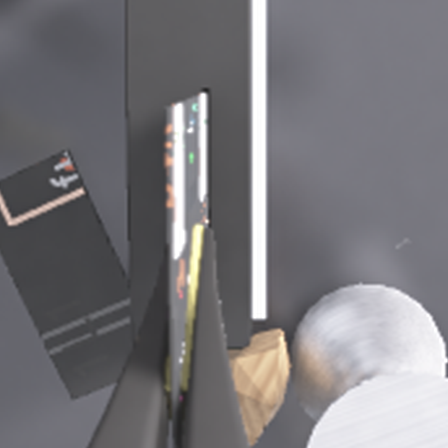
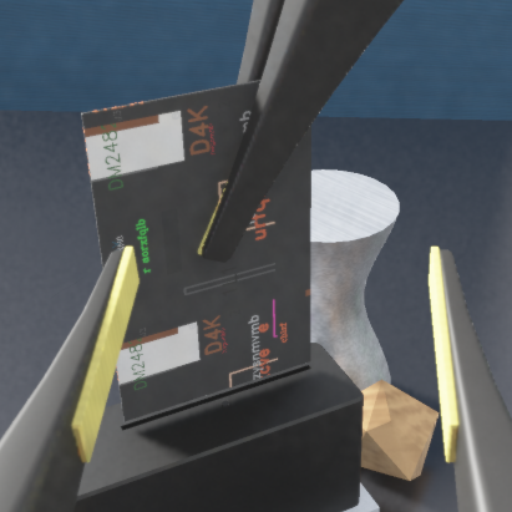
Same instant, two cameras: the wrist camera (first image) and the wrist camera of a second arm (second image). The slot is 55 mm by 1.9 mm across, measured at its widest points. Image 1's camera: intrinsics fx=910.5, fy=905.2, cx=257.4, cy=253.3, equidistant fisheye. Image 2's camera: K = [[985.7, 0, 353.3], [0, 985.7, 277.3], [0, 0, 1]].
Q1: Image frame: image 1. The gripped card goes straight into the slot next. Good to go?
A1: Yes. It's lined up and straight, so slide it straight in.
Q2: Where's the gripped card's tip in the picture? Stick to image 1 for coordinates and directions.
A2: [205, 209]
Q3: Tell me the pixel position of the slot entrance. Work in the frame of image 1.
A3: [206, 205]
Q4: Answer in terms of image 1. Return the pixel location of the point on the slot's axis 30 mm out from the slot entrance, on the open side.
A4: [198, 228]
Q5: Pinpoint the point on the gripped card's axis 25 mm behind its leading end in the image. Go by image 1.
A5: [199, 227]
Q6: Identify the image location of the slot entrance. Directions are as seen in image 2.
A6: [219, 396]
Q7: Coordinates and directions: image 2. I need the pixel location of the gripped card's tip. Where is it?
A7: [221, 389]
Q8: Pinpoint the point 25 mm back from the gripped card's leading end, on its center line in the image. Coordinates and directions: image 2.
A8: [216, 314]
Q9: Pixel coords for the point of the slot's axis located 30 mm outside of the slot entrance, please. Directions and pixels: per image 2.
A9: [214, 305]
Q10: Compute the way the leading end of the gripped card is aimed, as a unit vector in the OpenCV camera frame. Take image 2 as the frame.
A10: [-0.03, 0.83, 0.55]
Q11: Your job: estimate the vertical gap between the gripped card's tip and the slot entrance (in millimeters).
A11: 2.1
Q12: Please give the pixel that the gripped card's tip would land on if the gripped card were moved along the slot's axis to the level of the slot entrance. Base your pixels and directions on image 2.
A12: [221, 395]
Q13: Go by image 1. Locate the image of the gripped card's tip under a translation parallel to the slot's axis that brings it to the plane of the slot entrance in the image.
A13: [206, 207]
